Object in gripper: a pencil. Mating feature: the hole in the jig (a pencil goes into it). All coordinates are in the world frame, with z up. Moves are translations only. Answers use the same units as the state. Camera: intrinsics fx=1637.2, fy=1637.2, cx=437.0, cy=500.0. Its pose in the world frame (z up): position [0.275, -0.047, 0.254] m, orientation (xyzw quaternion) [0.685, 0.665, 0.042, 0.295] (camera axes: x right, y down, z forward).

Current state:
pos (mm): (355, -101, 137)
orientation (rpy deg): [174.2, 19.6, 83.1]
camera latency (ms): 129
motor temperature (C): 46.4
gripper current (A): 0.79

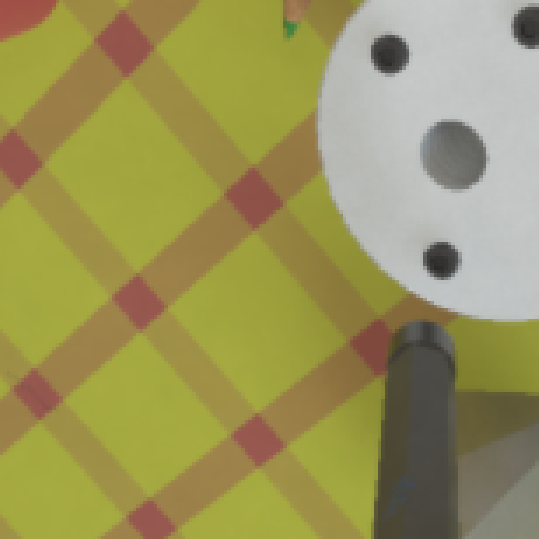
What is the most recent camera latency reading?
129 ms
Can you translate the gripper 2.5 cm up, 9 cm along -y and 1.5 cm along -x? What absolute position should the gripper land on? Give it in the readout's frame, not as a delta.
(340, -191, 162)
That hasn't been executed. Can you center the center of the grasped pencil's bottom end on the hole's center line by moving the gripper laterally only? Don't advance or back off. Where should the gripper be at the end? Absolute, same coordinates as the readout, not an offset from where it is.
(330, -98, 137)
